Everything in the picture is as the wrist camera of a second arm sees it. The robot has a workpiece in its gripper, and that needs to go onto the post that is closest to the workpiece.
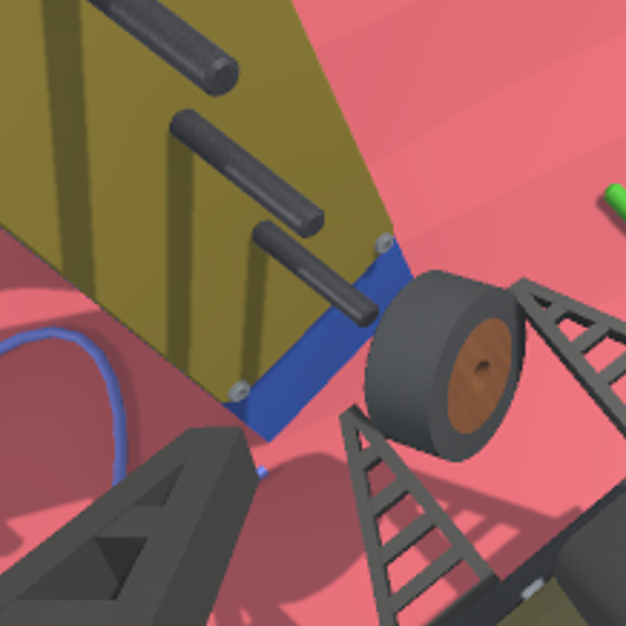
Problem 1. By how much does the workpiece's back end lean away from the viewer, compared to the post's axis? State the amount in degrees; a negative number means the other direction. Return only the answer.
-10.8
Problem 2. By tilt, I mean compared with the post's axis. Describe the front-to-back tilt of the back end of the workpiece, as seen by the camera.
Leaning toward the camera
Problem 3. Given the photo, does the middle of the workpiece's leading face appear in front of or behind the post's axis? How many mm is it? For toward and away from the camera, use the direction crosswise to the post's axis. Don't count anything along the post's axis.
2 mm behind
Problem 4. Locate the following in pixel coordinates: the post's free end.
(371, 318)
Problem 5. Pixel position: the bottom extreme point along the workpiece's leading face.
(381, 436)
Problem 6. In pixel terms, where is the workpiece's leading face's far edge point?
(453, 378)
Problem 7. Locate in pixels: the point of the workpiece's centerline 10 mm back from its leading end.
(455, 367)
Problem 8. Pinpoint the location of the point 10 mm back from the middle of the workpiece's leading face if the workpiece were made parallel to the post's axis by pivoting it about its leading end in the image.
(451, 382)
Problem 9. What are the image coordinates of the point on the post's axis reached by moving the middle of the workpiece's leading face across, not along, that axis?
(415, 353)
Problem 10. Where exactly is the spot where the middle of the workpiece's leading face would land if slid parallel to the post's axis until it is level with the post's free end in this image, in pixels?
(373, 320)
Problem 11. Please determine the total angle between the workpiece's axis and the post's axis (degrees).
20.9
